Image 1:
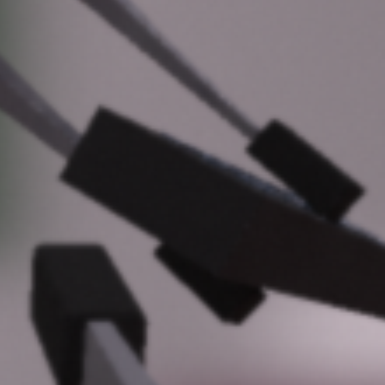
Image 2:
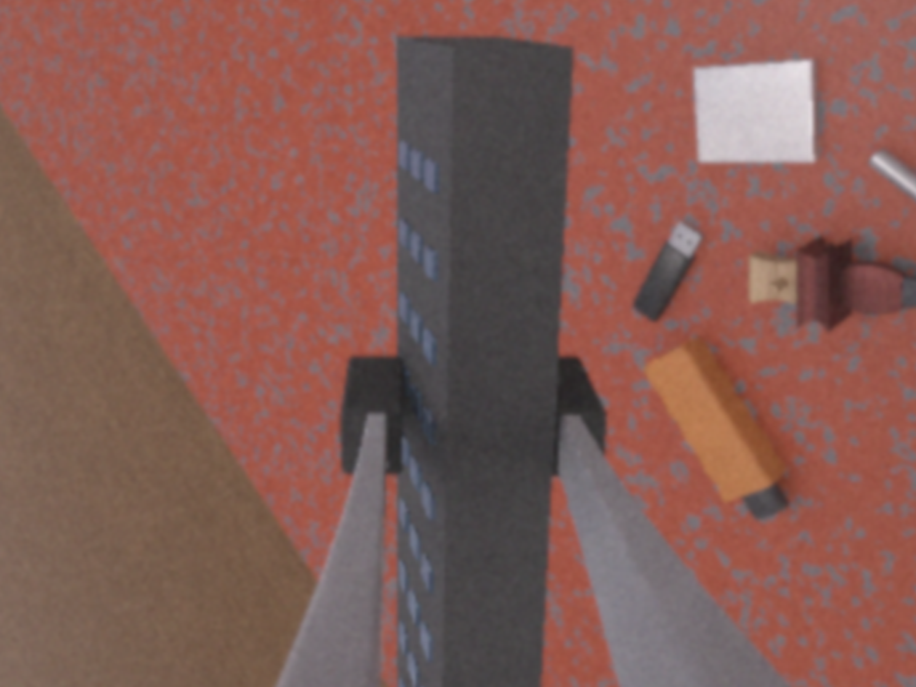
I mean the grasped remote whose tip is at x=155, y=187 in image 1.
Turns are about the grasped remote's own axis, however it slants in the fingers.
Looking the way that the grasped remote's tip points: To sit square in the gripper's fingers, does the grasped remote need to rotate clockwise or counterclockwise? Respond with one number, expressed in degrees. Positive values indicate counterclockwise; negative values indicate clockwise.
+12
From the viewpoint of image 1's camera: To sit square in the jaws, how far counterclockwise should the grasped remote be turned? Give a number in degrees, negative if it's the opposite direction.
-12
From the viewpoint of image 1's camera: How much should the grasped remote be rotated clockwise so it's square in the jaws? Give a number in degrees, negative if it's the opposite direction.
+12
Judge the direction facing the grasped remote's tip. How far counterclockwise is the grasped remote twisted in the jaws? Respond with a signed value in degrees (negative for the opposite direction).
+12
